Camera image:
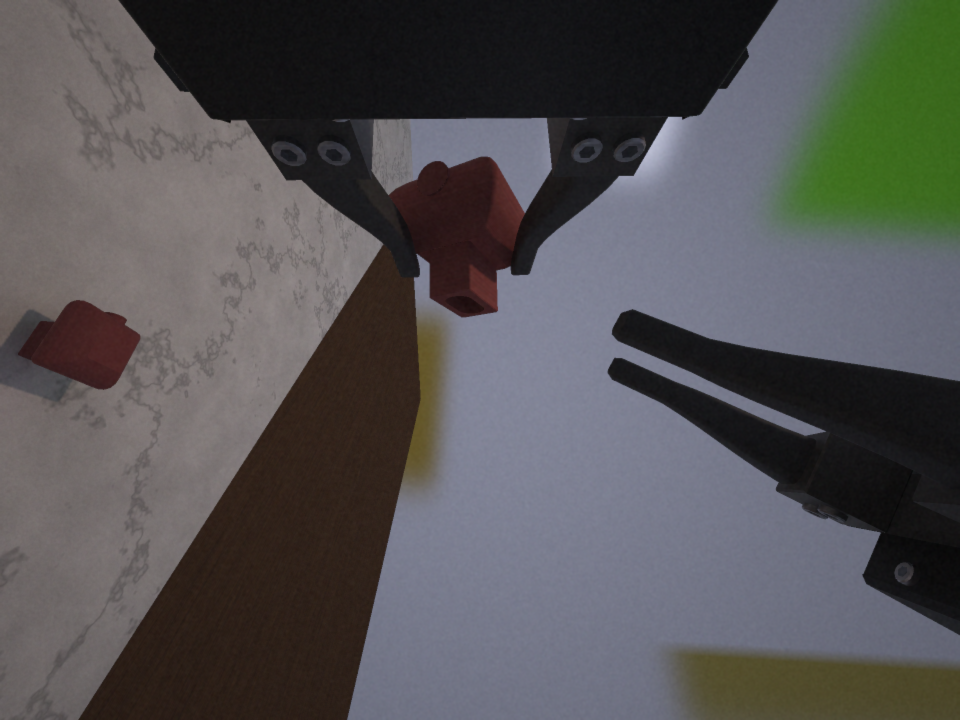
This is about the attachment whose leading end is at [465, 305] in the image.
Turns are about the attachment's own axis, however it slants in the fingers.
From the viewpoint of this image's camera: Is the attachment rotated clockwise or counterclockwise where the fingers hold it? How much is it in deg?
26° counterclockwise

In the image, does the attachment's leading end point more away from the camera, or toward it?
toward

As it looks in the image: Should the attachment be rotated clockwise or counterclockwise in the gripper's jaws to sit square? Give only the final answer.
clockwise

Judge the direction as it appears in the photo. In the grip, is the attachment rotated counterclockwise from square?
yes
